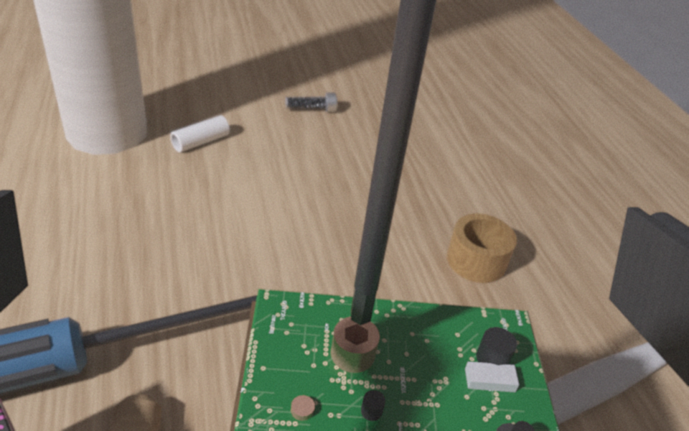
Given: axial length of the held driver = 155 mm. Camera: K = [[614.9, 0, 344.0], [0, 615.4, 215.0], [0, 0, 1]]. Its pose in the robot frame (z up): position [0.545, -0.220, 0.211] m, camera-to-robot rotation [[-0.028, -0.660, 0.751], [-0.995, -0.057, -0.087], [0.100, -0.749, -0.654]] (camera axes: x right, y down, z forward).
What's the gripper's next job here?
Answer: It's lined up and straight, so push it straight in.
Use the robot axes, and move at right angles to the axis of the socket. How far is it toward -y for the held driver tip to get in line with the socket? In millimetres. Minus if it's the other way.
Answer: -0.2
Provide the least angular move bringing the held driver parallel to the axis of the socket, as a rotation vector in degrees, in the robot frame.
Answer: [0, 0, 0]
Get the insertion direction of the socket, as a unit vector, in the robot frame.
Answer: [0.00, 0.00, -1.00]
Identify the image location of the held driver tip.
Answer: [360, 317]
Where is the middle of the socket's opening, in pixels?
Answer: [356, 334]
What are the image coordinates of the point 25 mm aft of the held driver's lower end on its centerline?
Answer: [375, 233]
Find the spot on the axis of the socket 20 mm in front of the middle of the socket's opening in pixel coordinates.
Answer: [367, 273]
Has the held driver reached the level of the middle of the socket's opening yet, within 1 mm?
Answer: No
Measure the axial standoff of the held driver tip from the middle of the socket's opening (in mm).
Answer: 6.1
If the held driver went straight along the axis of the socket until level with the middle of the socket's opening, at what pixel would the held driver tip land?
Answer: [357, 334]
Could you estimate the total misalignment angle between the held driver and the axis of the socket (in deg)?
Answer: 0
